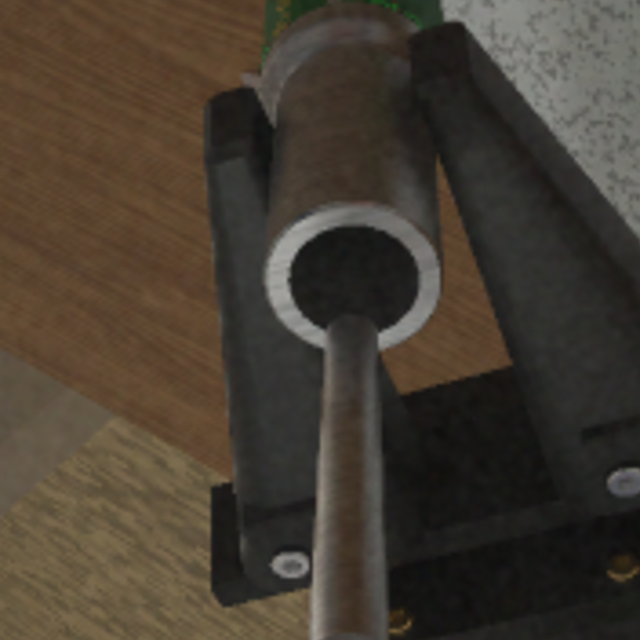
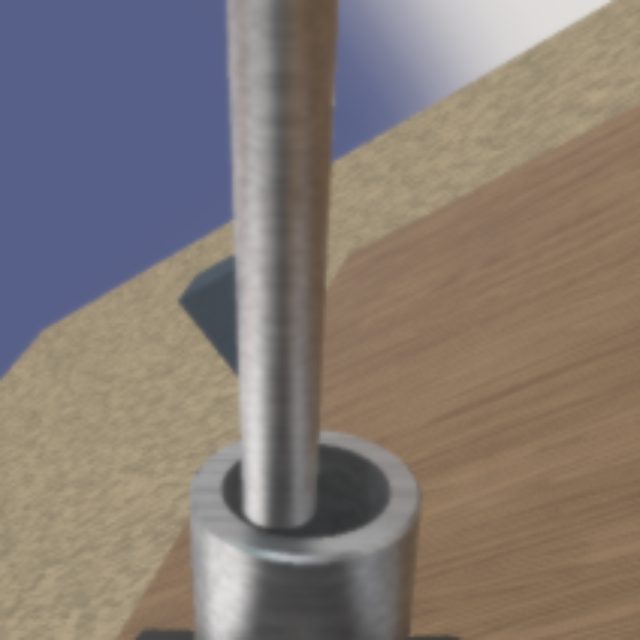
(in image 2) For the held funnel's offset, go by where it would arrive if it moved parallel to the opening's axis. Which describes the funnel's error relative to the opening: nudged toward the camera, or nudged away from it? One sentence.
It's nudged toward the camera.
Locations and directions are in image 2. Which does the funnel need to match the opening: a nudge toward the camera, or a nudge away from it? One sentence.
It needs a nudge away from the camera.
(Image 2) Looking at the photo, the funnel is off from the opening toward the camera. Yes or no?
Yes
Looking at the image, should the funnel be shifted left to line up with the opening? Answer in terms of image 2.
No
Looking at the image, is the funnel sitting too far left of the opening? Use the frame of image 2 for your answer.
Yes
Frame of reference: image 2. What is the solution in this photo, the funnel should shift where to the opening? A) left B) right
B
